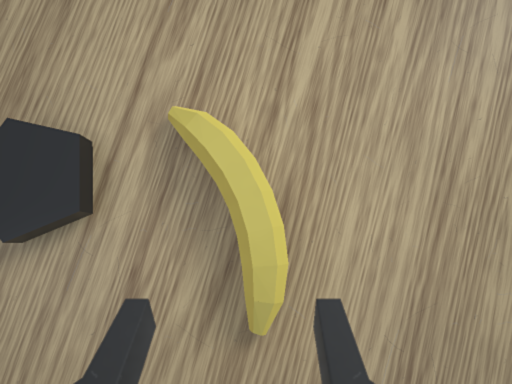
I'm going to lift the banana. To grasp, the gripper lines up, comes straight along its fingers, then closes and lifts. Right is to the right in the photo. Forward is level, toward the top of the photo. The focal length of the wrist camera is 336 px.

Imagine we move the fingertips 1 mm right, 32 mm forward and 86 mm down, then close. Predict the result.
It's held firmly, and lifts cleanly.

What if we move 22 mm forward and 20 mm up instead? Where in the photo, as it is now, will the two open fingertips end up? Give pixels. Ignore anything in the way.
(131, 240) and (323, 239)

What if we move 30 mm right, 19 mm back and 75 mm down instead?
(255, 323) and (352, 323)
